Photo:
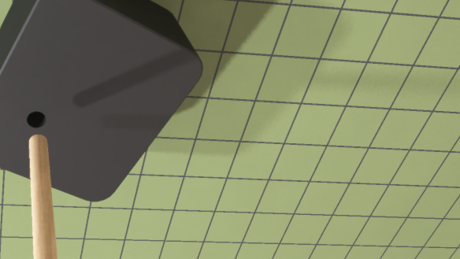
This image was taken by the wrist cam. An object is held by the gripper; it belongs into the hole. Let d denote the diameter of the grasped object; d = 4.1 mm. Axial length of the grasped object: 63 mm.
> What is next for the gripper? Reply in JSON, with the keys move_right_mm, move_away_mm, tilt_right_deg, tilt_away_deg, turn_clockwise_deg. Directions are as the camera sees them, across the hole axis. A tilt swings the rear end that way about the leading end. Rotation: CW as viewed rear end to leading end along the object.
{"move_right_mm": 0.0, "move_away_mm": 0.1, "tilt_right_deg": 0, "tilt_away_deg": 0, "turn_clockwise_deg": 0}

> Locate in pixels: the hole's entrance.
x=36, y=119

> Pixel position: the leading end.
x=38, y=142

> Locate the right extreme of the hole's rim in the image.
x=46, y=119

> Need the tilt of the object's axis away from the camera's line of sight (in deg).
34°

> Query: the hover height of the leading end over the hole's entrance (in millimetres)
9.7 mm

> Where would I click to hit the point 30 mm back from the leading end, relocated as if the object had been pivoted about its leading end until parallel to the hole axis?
x=44, y=234

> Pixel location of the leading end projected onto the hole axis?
x=38, y=142

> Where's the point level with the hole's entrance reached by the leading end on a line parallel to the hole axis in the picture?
x=36, y=119
